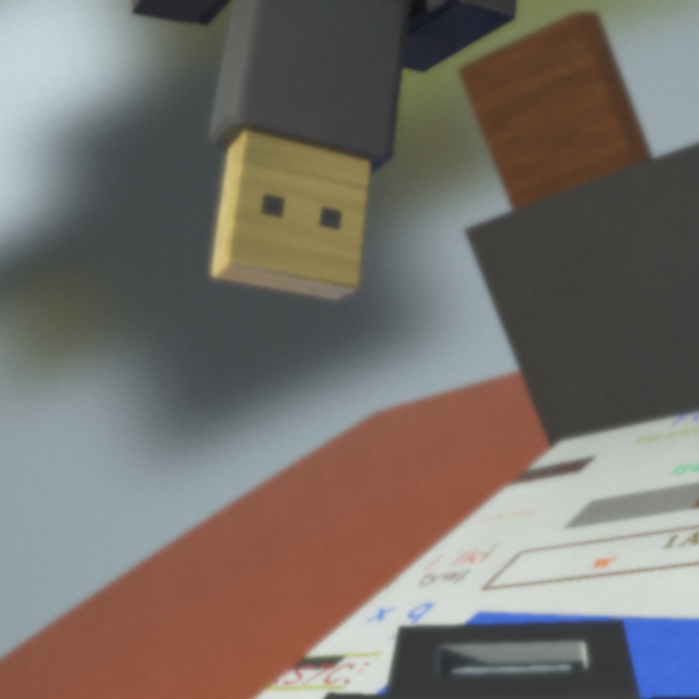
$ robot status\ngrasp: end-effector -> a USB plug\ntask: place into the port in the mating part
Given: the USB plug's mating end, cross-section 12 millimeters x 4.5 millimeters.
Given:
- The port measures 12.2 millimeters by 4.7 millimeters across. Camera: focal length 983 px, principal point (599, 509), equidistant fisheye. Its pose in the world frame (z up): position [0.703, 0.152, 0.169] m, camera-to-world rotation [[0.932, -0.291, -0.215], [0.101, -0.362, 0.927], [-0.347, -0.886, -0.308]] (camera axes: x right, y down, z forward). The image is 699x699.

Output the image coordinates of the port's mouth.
(511, 657)
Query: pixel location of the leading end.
(285, 283)
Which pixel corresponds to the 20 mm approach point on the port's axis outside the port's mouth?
(503, 419)
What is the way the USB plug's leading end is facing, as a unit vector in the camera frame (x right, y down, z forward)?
[-0.03, 1.00, -0.07]
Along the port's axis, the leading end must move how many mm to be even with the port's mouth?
29.2 mm
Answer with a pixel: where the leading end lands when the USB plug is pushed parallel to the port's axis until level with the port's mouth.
(314, 599)
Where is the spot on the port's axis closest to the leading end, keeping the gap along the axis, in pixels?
(500, 296)
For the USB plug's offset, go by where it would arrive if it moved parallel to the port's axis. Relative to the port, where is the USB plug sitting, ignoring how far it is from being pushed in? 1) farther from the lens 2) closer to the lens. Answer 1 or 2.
1
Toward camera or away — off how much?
13.8 mm away from the camera.
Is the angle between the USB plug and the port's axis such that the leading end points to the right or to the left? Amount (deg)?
7° left
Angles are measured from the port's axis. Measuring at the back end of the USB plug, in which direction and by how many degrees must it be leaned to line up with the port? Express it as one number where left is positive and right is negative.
+7°
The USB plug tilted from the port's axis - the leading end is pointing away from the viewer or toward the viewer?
toward
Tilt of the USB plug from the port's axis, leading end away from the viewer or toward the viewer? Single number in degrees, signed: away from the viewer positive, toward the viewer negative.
-25
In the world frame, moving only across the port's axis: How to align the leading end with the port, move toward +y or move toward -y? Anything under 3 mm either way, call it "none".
-y
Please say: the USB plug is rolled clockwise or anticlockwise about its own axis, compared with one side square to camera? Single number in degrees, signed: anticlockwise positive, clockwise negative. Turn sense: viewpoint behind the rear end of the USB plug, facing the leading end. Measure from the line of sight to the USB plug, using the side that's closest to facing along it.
20
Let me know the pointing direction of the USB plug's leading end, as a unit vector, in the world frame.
[-0.30, -0.43, -0.85]
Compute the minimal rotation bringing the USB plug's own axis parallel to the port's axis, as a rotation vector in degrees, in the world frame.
[24, 1, -9]
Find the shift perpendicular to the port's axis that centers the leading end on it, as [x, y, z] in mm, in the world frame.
[18.8, -7.8, -7.1]
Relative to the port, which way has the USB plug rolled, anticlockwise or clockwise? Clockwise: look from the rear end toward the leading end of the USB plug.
anticlockwise
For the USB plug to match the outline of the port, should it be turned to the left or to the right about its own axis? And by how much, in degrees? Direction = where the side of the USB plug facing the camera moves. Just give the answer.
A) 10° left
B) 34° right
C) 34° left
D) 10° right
C
